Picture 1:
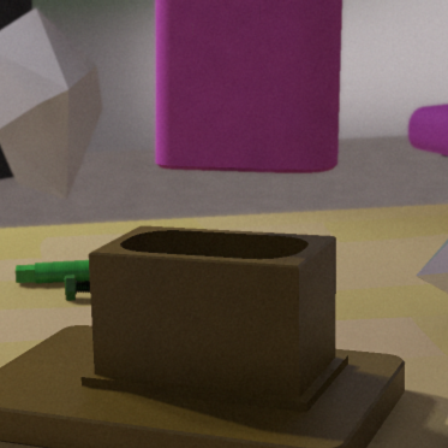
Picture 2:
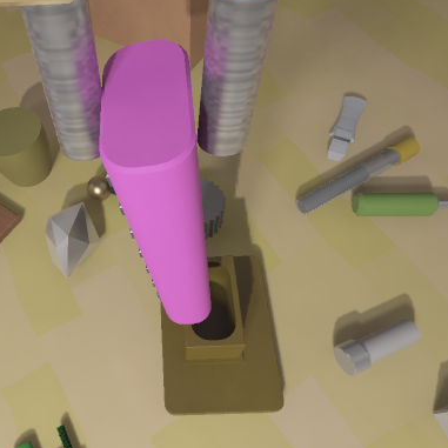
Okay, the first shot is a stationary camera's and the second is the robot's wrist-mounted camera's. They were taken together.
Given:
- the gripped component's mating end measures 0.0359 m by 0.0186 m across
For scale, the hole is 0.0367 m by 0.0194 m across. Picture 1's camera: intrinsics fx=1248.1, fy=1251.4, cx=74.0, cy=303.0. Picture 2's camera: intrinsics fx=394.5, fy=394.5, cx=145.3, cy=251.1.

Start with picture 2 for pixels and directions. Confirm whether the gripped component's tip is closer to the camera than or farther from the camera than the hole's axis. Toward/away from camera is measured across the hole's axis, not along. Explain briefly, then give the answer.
Picture 2: bottom at (186, 282), hole at (211, 299)
Picture 1: bottom at (245, 167), hole at (212, 243)
Let g be the gap along the axis, d the offset away from picture 2's camera, and s the offset to the right in picture 2
s ≈ -11.1 mm
In picture 2 it looks 4.7 mm out along the axis: 0.34 g + 0.94 d + 0.08 s = 4.7
In picture 1 it looks 14.8 mm out along the axis: 0.97 g - 0.12 d - 0.2 s = 14.8
Solving: g = 13.1 mm, d = 1.2 mm
Answer: farther

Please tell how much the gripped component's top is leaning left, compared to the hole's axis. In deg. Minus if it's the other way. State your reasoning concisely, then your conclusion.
Bottom at (186, 282)
50 mm back along its center line: (173, 223)
If it were straight, that would be at (187, 221)
The difference has a component of 14.4 px left
At about 3.25 px/mm, that's 14.4 / 3.25 = 4.4 mm
Its top leans asin(4.4 / 50) = 5° that way, so its bottom points right
Answer: 5

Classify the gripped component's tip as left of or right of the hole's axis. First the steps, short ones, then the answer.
Bottom at (186, 282), hole at (211, 299)
Gap along the axis ≈ 13.1 mm
Pushed straight in, it lands at (186, 293)
Its miss has a component of 25.0 px left
Scale that way ≈ 2.26 px/mm
Offset = 25.0 / 2.26 = 11.1 mm
Answer: left

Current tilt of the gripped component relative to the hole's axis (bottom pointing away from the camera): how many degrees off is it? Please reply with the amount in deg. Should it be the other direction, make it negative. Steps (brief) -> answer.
If it were straight, the gripped component would be seen about 22° from end-on
It's seen about 22° from end-on
Its top leans 22 - 22 = 0°
Answer: 0

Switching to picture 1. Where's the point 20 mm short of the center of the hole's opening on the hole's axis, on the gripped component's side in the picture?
(210, 141)

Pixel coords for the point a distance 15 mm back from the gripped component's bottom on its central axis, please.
(246, 91)

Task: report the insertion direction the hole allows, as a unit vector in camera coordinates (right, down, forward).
[0.05, 0.96, 0.27]

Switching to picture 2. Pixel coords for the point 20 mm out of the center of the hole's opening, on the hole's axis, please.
(214, 282)

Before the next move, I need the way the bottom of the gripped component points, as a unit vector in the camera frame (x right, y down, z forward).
[0.17, 0.44, 0.88]

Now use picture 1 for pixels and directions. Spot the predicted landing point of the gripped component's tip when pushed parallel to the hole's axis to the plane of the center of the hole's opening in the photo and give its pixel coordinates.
(246, 232)
